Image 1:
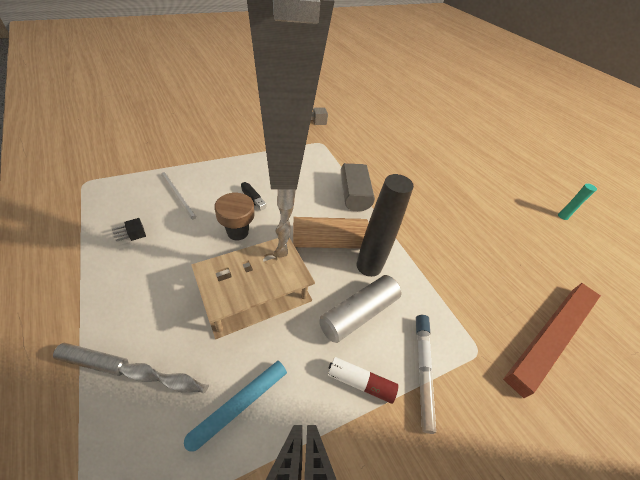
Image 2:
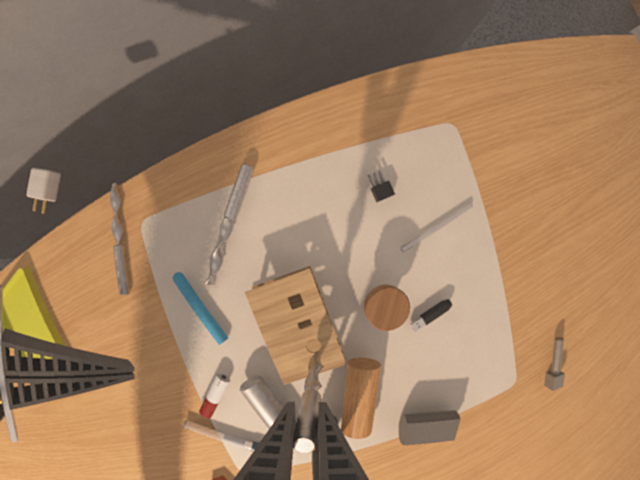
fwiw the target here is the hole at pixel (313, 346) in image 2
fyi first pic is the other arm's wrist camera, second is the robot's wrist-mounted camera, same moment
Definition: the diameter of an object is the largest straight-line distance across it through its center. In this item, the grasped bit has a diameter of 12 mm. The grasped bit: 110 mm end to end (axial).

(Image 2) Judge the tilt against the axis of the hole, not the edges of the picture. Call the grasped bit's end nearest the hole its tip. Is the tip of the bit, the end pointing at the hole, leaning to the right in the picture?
Yes
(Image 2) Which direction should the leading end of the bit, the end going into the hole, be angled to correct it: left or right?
left
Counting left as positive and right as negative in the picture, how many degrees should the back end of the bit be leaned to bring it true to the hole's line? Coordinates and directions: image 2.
-3.5°
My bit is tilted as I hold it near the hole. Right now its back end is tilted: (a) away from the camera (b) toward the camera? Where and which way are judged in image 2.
a
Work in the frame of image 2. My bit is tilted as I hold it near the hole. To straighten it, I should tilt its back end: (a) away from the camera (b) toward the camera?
b
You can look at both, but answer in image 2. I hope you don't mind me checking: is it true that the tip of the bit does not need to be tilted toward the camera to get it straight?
Yes
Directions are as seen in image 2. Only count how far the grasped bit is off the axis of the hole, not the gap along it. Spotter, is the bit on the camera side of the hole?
No
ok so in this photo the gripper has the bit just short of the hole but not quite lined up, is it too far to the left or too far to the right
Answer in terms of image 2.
too far to the right
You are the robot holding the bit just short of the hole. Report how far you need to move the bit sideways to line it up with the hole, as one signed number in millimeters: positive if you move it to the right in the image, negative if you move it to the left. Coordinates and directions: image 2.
-3.0 mm
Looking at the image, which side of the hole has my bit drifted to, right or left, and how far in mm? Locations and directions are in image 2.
Right, 3.0 mm
